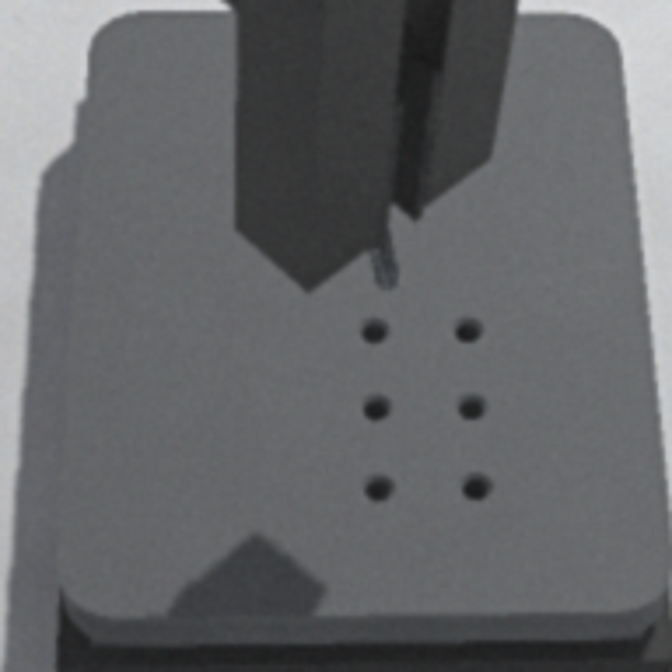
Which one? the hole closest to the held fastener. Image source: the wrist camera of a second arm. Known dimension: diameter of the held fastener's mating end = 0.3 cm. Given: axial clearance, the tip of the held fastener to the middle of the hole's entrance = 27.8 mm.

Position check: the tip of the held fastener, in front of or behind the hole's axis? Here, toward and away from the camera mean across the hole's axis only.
in front
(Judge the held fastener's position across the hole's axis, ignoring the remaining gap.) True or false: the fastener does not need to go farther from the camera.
False
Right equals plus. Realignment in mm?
-1.3 mm
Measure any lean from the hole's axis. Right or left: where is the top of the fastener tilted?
left
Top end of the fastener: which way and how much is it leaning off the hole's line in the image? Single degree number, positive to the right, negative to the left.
-10°
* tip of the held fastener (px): [388, 282]
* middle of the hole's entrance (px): [375, 408]
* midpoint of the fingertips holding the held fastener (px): [364, 203]
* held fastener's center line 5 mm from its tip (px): [381, 252]
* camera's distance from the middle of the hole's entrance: 26.4 cm
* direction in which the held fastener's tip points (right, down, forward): [0.13, 0.51, 0.85]
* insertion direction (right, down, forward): [-0.04, 0.46, 0.89]
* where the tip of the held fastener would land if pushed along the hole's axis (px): [385, 418]
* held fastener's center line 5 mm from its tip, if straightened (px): [389, 254]
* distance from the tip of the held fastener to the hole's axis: 2.1 mm
